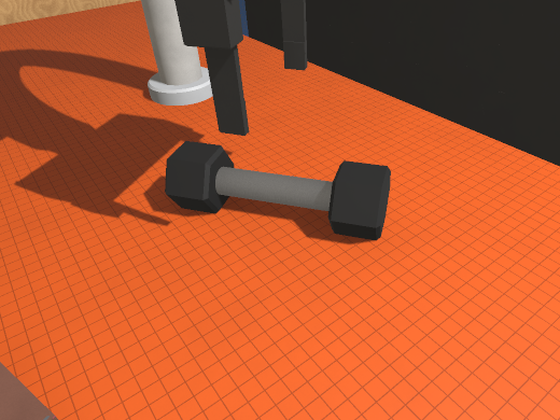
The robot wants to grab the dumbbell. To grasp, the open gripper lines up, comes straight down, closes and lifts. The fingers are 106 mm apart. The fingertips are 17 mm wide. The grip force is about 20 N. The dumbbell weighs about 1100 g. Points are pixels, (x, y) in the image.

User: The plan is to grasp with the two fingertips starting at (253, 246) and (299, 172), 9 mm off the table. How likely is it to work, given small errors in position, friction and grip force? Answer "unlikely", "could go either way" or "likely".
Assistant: likely
